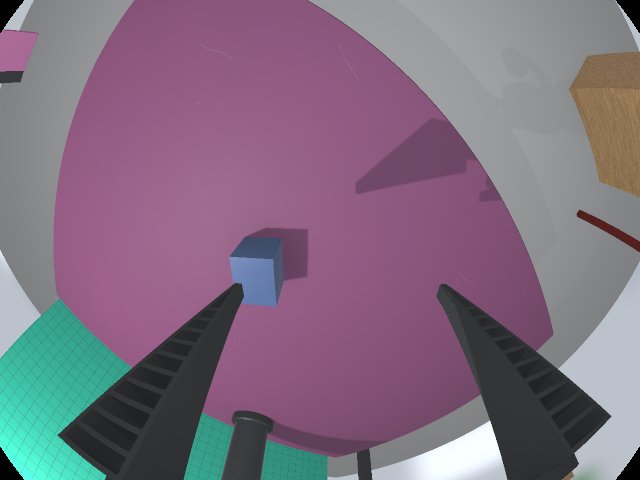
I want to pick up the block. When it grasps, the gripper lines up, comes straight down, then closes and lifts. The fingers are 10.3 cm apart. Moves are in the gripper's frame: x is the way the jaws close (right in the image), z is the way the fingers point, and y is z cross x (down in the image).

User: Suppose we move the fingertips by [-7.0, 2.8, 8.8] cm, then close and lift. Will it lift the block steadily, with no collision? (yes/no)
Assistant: yes

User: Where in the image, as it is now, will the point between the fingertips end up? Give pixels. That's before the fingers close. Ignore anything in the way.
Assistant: [257, 258]

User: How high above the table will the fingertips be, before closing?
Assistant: 2.2 cm
